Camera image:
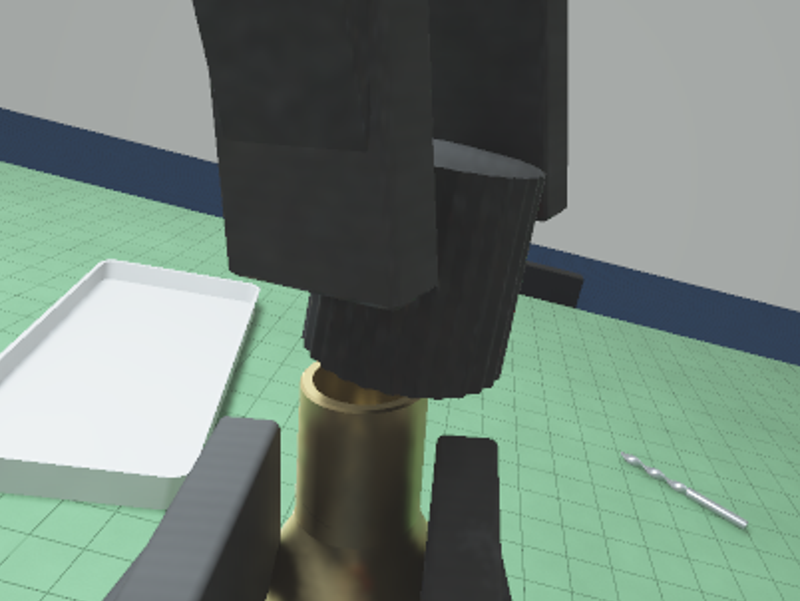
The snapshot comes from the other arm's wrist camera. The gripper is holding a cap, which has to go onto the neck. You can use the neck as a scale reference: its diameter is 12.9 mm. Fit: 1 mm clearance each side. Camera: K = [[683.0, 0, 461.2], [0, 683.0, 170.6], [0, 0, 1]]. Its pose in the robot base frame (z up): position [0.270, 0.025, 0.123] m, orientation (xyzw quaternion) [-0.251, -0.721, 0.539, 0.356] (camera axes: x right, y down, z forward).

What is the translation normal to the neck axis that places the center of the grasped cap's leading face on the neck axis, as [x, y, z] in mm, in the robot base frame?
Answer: [0.6, -4.3, -0.6]

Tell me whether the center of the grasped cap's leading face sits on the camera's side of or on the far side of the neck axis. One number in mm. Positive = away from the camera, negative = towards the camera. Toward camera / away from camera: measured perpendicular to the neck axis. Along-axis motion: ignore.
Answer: -3

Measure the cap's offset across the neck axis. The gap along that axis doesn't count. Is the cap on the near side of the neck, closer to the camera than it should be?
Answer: Yes

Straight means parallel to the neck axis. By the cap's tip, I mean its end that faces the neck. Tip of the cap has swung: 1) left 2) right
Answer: 1

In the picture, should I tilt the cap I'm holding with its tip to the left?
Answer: No

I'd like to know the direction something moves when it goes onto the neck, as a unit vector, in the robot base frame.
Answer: [-0.11, 0.12, -0.99]

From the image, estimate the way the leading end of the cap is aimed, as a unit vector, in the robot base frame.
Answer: [-0.01, 0.05, -1.00]
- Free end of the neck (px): [365, 377]
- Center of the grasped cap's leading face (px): [403, 348]
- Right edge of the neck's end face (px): [429, 379]
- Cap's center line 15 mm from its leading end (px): [433, 197]
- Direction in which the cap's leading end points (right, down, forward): [-0.20, 0.97, 0.15]
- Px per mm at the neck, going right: 10.0
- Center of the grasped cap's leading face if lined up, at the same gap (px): [368, 335]
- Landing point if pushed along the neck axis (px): [400, 391]
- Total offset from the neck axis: 4 mm
